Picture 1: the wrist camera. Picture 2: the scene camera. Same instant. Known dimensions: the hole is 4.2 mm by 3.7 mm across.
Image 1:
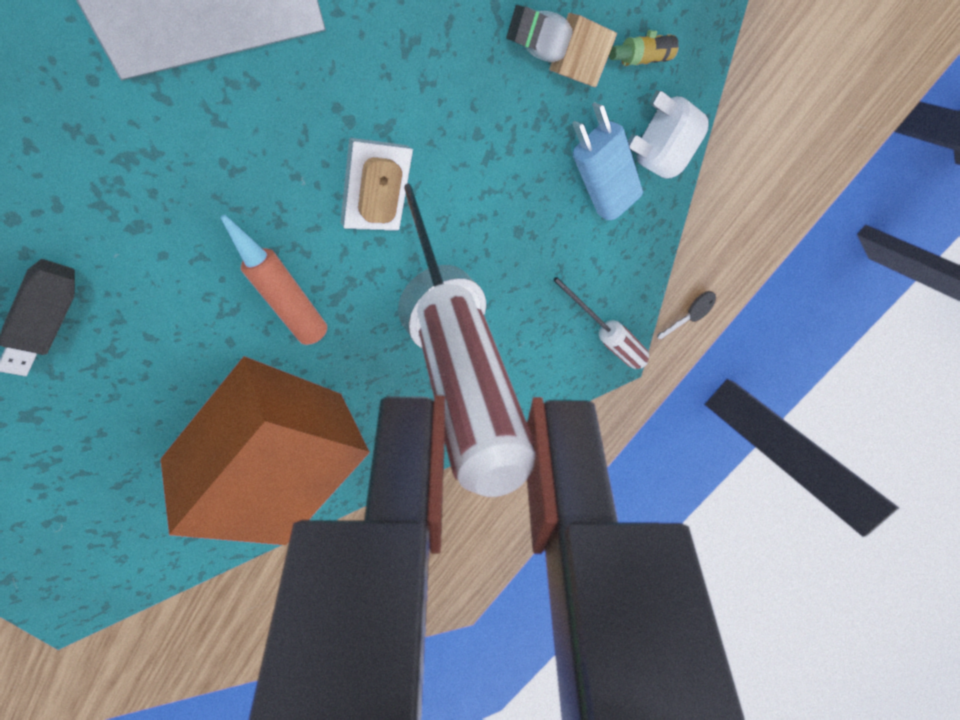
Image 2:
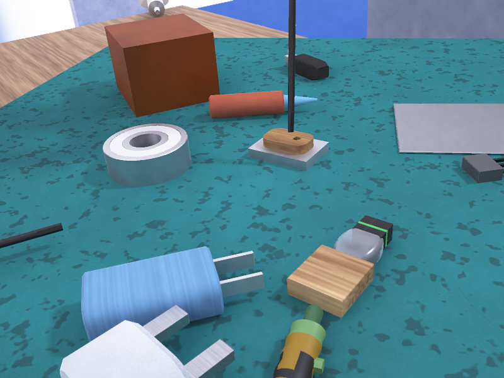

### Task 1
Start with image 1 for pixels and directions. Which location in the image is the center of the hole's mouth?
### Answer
(383, 181)
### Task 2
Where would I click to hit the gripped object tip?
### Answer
(407, 186)
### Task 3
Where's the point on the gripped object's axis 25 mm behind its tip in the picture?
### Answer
(416, 215)
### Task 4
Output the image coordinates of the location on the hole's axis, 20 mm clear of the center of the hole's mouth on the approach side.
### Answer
(402, 200)
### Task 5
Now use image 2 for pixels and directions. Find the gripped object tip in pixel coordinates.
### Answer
(290, 131)
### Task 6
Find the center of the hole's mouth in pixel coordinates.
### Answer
(296, 138)
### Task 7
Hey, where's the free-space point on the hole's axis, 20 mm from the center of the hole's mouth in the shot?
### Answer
(295, 102)
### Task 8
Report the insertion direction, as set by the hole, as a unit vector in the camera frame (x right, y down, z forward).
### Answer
[0.07, 0.86, 0.51]
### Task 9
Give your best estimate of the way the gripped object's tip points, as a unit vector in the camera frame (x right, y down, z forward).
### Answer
[0.01, 0.96, 0.27]
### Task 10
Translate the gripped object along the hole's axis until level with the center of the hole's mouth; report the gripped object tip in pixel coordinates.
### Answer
(291, 144)
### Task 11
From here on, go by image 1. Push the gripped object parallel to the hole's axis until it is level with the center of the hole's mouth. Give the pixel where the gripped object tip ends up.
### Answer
(400, 180)
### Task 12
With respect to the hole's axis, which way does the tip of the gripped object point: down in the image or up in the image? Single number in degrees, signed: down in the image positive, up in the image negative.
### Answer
-1
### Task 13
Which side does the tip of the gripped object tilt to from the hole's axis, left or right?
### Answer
right
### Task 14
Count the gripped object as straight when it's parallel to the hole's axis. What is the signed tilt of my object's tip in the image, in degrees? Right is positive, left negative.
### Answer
15°
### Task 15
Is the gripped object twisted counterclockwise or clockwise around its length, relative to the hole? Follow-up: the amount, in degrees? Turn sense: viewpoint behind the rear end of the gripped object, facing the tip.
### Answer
Can't tell exactly from this view: somewhere between 20° clockwise and 10° counterclockwise. A closer look or another angle would help.
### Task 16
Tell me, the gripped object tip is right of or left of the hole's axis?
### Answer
right
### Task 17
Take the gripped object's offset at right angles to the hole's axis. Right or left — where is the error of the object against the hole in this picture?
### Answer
Right
